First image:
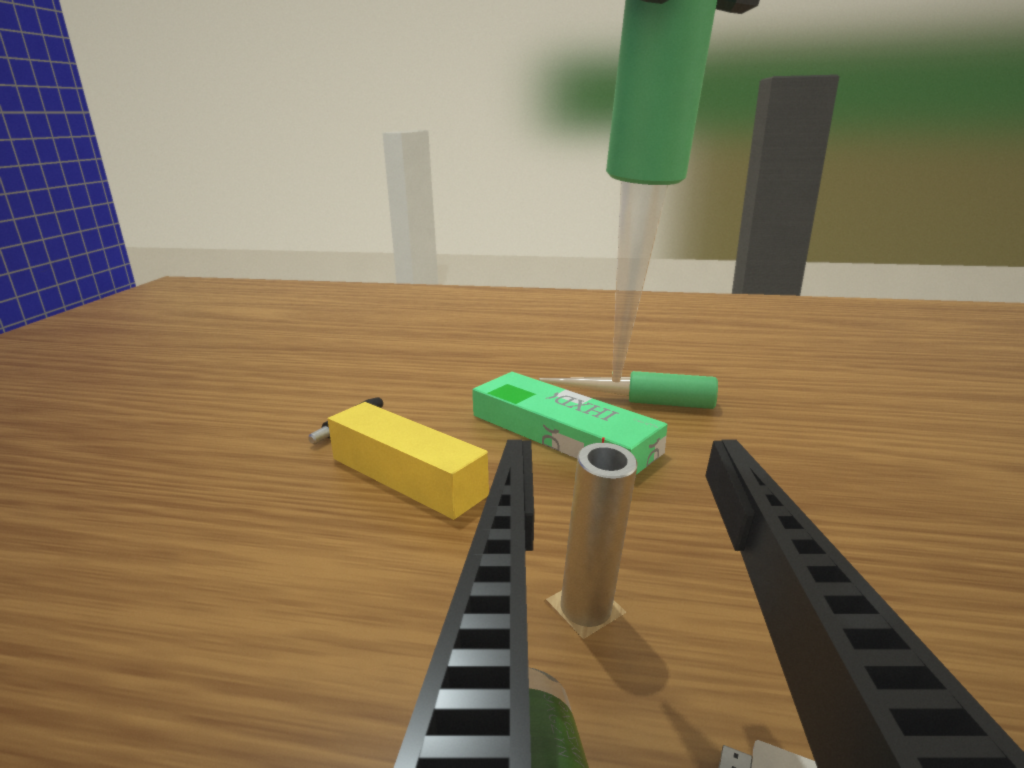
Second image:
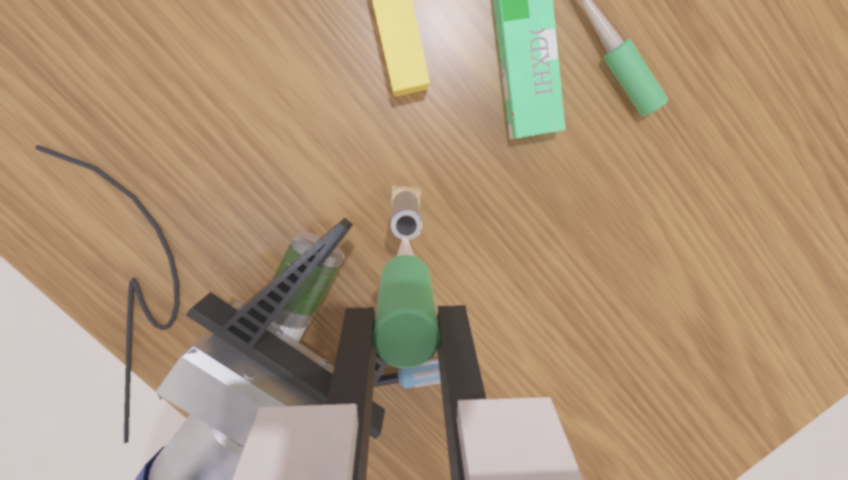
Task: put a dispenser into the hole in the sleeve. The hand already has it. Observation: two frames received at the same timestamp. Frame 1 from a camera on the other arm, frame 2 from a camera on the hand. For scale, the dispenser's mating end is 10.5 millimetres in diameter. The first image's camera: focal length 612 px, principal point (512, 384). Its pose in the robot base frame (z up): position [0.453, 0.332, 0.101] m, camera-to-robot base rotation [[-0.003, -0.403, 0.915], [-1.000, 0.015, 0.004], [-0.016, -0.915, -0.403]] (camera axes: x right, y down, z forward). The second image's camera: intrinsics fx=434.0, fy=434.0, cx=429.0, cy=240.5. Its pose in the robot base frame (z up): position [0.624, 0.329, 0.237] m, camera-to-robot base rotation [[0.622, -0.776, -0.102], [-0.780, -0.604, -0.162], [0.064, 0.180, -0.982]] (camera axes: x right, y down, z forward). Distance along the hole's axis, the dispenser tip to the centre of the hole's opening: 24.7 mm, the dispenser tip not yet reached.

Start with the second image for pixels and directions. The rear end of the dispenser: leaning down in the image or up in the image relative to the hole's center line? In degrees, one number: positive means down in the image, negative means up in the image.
0

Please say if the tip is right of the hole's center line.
No
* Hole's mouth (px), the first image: (607, 458)
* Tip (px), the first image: (615, 380)
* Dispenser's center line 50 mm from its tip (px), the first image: (644, 180)
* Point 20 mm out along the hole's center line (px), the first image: (616, 396)
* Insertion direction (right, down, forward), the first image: [-0.04, 0.88, 0.48]
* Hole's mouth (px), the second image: (406, 225)
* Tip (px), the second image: (405, 237)
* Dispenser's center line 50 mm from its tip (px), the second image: (405, 276)
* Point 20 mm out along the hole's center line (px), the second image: (406, 235)
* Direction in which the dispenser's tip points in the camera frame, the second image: [-0.06, -0.28, 0.96]
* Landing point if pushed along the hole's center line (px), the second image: (404, 224)
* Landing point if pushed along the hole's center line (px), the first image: (604, 459)
